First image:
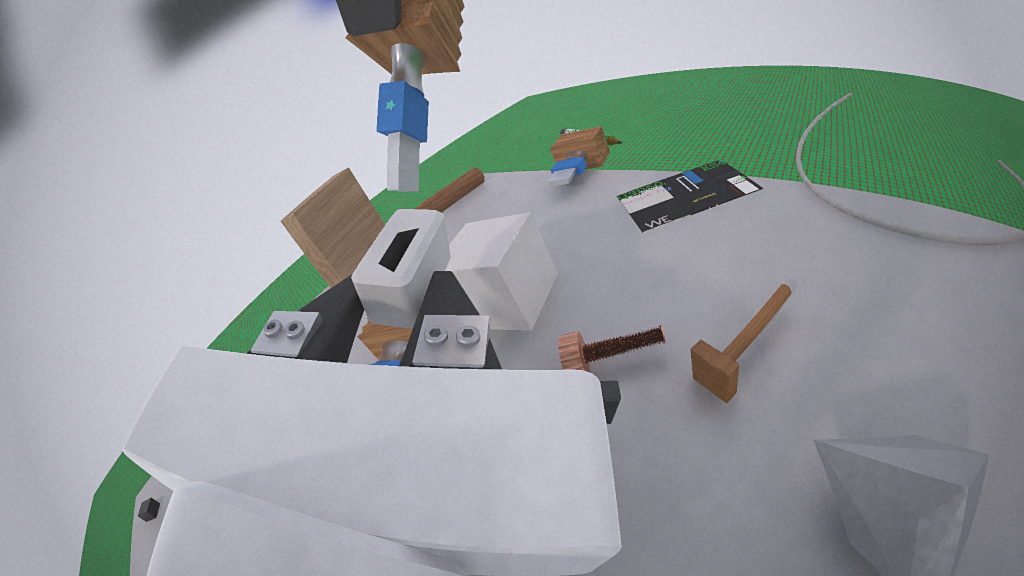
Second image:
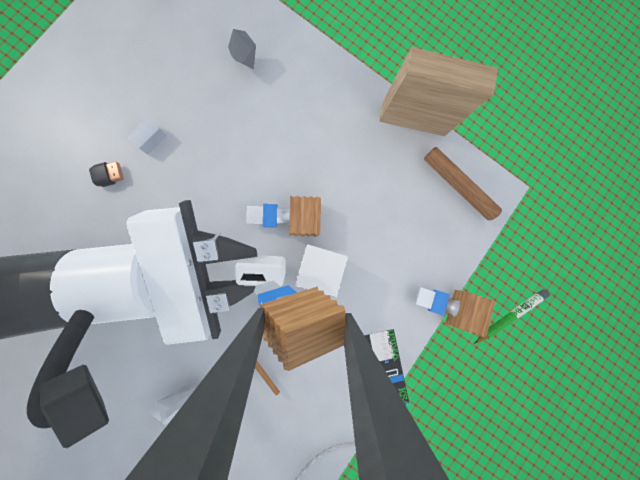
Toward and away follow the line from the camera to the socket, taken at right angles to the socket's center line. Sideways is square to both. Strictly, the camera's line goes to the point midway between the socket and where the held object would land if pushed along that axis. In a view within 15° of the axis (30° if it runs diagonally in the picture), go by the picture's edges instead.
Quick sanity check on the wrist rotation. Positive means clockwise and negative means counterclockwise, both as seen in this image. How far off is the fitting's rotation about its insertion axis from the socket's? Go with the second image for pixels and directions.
-5°
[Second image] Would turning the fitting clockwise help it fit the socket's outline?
Yes.
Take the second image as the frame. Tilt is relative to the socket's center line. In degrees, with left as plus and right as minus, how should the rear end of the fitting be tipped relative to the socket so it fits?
+28°
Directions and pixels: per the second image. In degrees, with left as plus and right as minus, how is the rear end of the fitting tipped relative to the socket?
-28°
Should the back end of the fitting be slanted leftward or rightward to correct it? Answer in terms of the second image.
It should be slanted leftward.
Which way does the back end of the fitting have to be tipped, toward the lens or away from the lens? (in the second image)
Away from the lens
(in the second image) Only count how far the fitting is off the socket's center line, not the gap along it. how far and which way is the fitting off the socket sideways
11.3 mm right
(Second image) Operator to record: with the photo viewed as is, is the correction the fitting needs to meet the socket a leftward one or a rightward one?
Leftward
